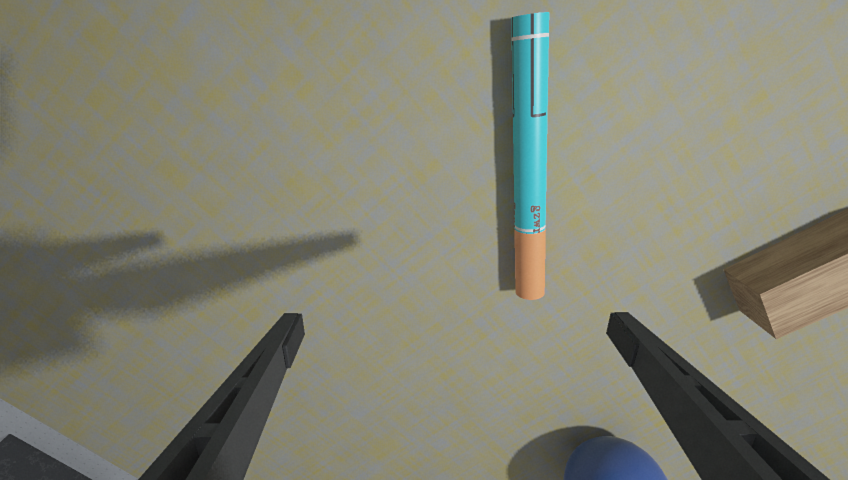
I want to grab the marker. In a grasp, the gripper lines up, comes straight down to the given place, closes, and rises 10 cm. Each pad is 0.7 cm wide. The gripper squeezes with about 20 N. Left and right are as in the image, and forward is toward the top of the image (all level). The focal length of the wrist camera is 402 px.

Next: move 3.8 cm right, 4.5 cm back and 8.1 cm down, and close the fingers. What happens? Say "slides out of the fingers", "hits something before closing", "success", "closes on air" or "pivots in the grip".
closes on air

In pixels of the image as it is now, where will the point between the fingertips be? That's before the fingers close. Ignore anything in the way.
(514, 302)

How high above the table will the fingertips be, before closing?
3.0 cm

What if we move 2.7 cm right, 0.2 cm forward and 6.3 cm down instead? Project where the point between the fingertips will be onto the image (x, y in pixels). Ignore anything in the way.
(506, 232)

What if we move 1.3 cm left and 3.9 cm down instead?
(413, 262)
